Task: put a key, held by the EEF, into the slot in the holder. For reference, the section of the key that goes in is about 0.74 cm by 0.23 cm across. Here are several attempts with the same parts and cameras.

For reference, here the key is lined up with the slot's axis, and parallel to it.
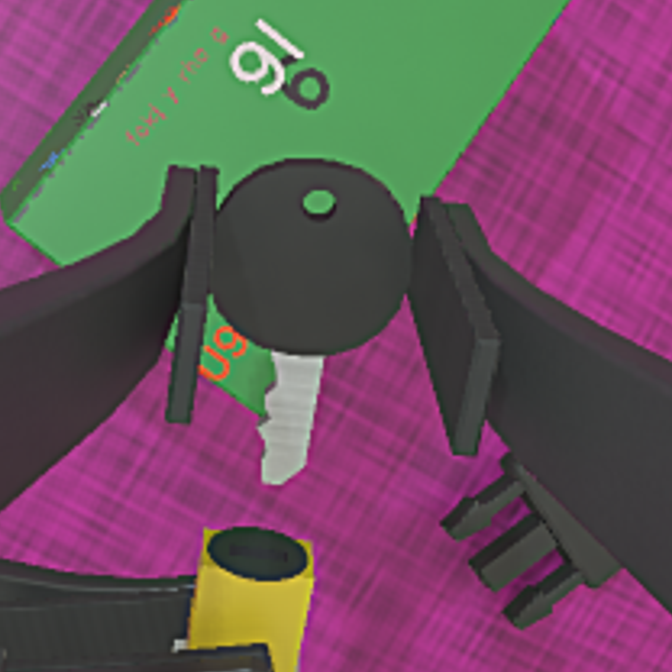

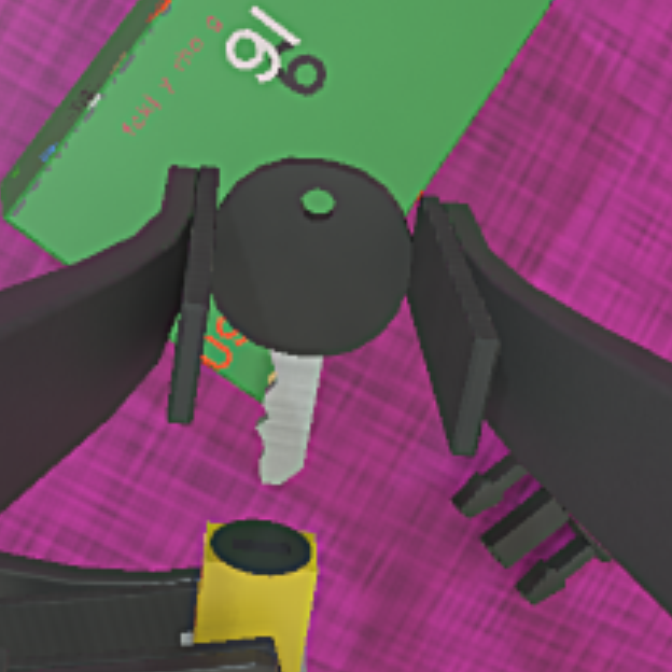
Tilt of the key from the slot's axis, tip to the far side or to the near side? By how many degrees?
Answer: near side, 2°
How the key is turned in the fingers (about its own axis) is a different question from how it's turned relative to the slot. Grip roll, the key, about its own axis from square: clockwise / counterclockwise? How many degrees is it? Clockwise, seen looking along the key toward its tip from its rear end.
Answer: clockwise, 6°
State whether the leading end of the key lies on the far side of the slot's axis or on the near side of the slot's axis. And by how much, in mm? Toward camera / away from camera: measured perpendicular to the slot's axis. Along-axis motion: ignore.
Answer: near side, 0.1 mm
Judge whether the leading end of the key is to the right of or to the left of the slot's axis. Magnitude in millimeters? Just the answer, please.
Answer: left, 0.1 mm

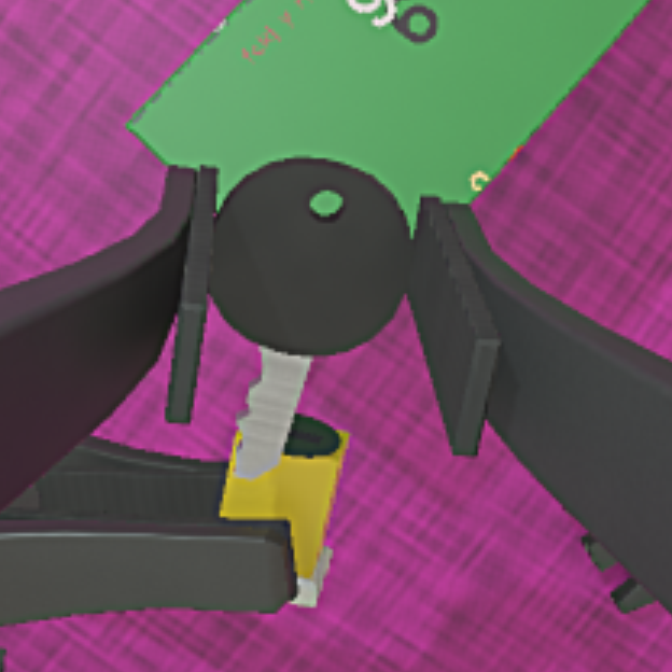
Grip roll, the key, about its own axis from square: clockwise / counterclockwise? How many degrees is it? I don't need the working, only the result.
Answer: 0°
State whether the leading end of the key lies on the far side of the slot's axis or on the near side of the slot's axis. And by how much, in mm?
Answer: near side, 15.7 mm
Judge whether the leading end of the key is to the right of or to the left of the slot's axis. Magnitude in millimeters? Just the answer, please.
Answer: left, 5.4 mm

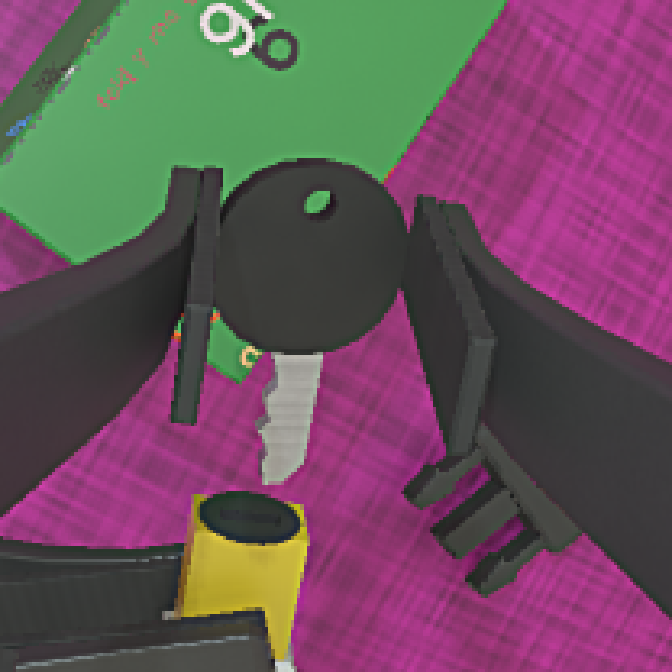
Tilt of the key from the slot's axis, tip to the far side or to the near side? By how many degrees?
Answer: 0°
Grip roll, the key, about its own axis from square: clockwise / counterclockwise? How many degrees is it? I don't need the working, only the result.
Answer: counterclockwise, 14°
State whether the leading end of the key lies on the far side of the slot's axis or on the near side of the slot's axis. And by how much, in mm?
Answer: far side, 0.3 mm
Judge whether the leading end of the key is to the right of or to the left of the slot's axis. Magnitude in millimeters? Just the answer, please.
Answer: right, 1.6 mm

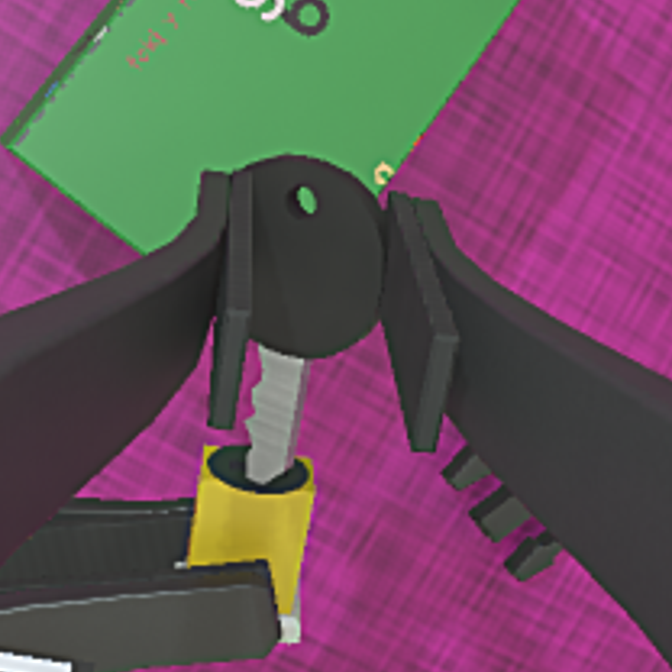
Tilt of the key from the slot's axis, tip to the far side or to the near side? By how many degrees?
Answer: 0°
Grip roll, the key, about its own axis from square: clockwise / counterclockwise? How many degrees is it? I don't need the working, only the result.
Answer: clockwise, 32°
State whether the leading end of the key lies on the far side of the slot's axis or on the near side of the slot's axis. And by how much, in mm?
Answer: near side, 3.7 mm
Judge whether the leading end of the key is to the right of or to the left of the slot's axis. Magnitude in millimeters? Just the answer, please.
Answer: right, 0.4 mm

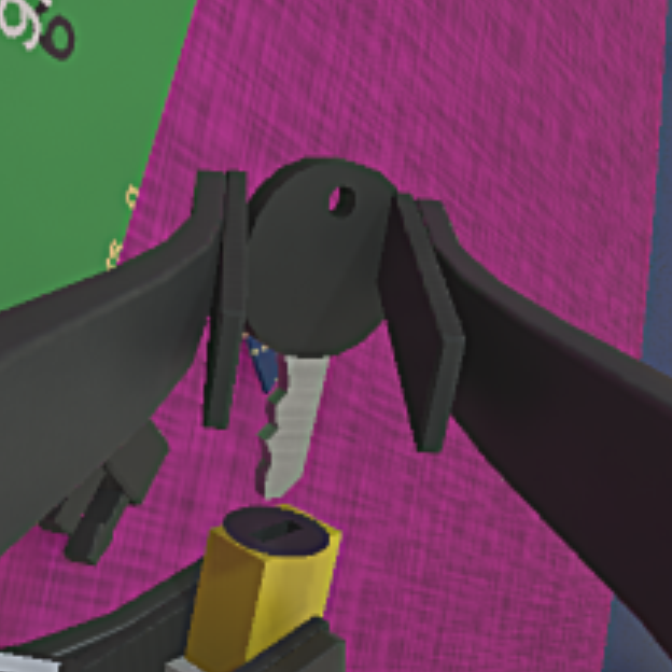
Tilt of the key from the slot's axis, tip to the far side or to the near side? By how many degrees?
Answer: near side, 6°
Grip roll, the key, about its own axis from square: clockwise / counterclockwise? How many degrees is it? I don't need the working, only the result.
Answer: counterclockwise, 32°
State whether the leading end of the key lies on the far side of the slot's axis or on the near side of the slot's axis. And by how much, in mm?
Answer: far side, 1.6 mm
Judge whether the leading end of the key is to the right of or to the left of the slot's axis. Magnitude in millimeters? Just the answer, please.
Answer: left, 2.0 mm

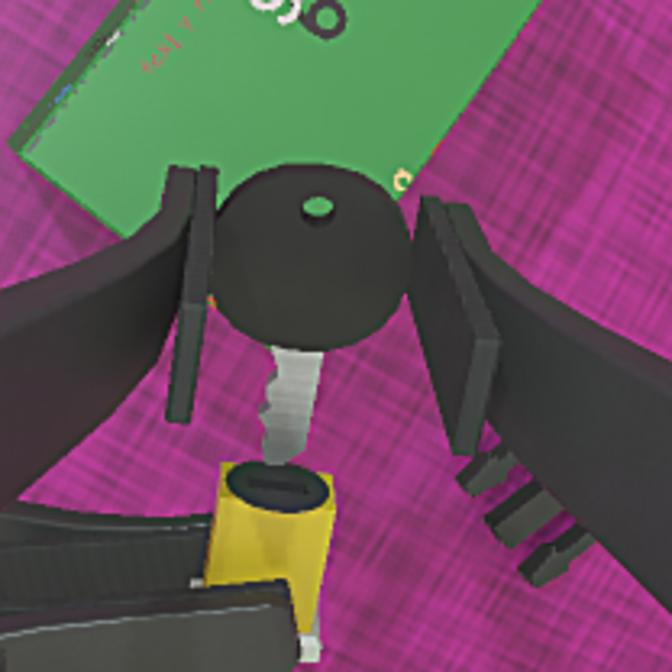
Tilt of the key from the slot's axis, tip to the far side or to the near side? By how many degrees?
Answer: far side, 9°
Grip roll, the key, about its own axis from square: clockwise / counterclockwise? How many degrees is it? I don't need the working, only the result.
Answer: 0°
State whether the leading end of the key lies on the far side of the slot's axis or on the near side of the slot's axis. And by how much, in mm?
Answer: far side, 6.1 mm
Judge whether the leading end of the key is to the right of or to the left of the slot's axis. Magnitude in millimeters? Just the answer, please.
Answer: left, 1.2 mm

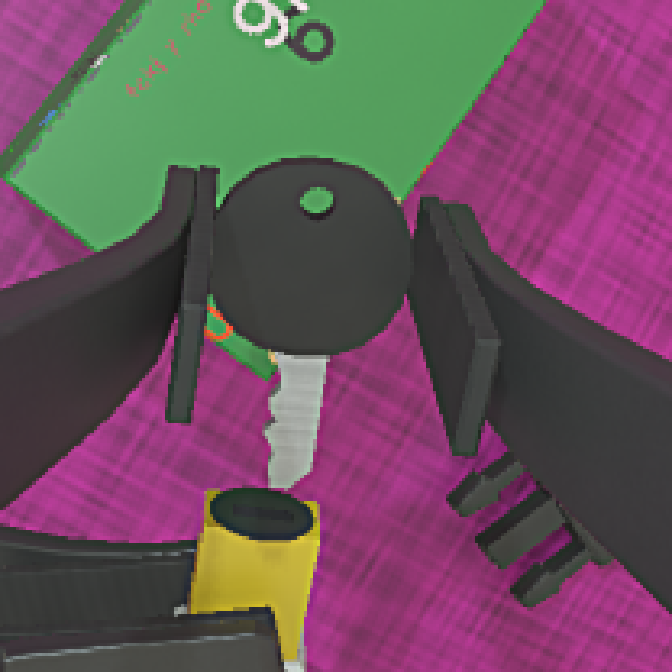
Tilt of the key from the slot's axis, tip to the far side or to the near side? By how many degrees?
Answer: near side, 2°
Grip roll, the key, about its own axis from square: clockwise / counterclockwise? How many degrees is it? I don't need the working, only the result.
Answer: 0°
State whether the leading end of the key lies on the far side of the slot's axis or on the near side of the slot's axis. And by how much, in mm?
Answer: far side, 2.2 mm
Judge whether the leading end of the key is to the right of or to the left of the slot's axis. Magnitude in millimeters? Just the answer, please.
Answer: right, 1.4 mm
